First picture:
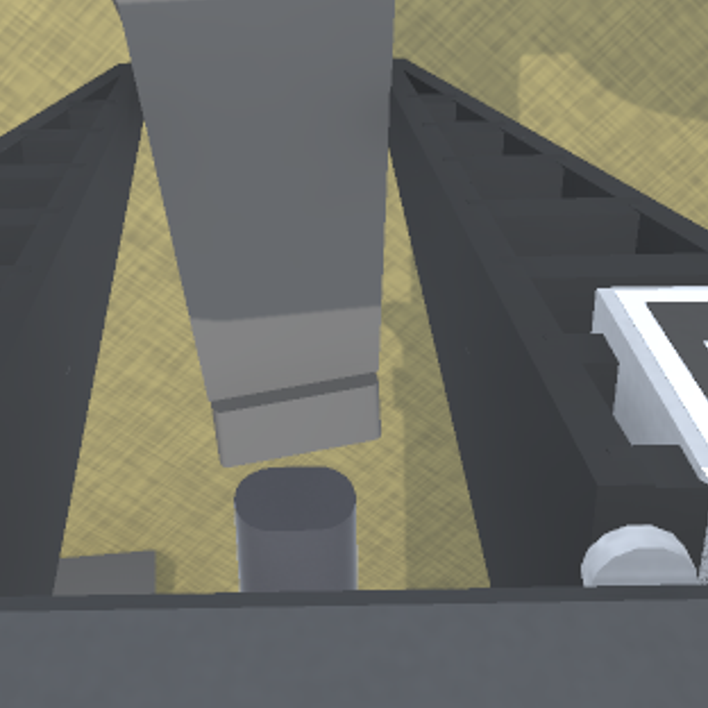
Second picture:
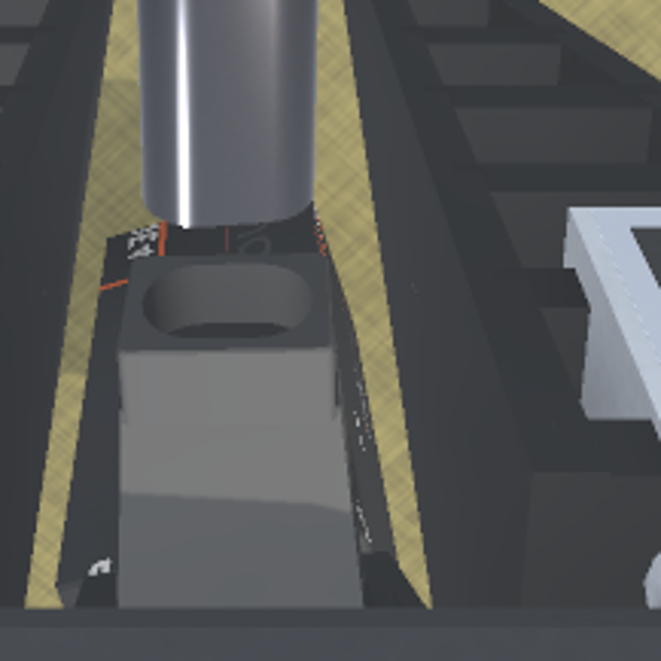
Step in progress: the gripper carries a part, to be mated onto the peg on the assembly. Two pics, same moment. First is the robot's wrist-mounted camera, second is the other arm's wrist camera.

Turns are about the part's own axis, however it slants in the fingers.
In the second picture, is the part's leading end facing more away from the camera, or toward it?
Toward

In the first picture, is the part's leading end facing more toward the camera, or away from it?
Away

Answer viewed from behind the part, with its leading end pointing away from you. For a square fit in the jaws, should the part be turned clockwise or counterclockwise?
Clockwise
